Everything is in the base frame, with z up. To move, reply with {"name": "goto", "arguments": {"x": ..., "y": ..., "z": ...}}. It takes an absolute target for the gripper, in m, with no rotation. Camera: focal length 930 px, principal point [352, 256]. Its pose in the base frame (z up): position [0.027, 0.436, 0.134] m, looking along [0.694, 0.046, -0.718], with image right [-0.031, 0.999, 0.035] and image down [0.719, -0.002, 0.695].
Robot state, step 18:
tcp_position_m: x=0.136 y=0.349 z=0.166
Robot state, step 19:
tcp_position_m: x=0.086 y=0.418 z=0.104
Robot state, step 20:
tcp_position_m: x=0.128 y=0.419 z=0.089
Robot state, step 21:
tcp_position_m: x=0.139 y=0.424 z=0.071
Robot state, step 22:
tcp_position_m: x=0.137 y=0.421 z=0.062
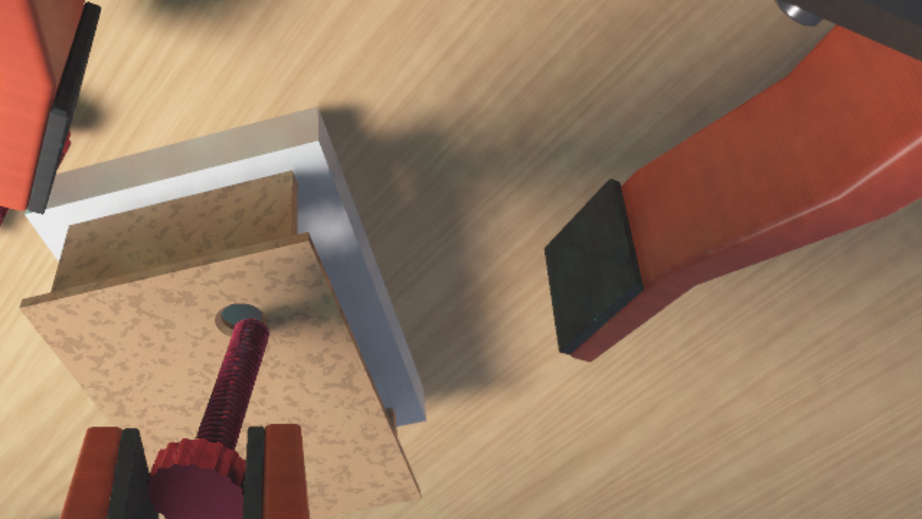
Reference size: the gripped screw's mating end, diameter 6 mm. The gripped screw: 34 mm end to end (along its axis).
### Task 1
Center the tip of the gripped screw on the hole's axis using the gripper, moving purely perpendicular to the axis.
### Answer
{"name": "goto", "arguments": {"x": 0.137, "y": 0.419, "z": 0.062}}
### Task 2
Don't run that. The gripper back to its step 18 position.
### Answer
{"name": "goto", "arguments": {"x": 0.136, "y": 0.349, "z": 0.166}}
